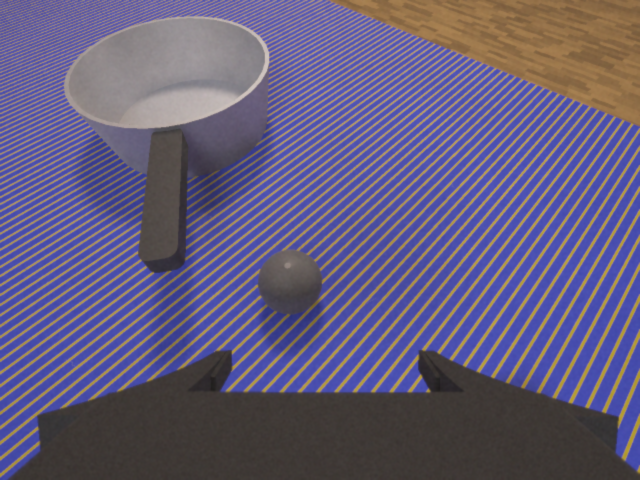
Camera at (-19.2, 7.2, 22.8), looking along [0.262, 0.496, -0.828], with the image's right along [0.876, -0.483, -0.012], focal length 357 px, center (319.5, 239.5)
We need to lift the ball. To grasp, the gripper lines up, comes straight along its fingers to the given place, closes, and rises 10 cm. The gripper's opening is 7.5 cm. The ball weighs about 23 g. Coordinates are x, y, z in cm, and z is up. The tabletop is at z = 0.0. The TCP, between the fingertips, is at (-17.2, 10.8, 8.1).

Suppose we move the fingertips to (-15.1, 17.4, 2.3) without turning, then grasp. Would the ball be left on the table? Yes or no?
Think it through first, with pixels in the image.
Open fingertips: (245, 278) and (361, 278)
Their height above the table: 2.3 cm
Way in: clear.
The fingers overlap it by 2.0 cm from their tips.
Width at the pads: 4.1 cm
Once gripped, the pads press on it head-on.
Weight: about 23 g
Center of mass: (290, 281)
The pads can hold that.
Answer: No

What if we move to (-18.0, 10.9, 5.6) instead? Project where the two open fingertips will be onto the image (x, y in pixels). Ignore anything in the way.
(227, 381) and (390, 382)

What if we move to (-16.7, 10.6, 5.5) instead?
(256, 372) and (417, 372)

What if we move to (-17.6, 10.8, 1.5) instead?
(251, 396) and (386, 397)

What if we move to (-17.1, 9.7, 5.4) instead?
(256, 396) and (422, 396)
